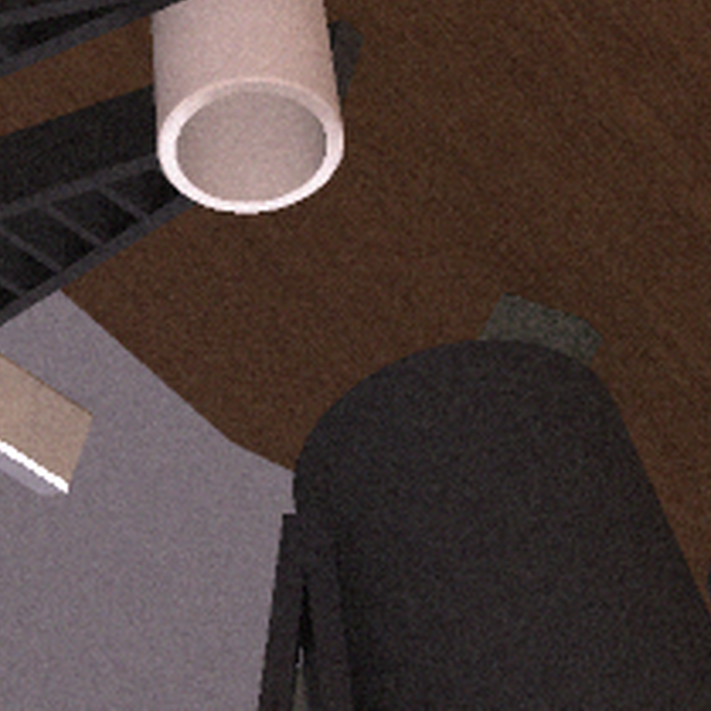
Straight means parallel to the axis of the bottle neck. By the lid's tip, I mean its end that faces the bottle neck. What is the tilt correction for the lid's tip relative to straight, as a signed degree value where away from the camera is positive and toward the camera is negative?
-3°
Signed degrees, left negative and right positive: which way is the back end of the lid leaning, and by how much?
+7°
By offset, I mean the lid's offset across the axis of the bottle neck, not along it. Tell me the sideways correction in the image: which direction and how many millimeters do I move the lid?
Left, 10.0 mm
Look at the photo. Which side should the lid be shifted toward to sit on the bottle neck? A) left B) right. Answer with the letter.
A
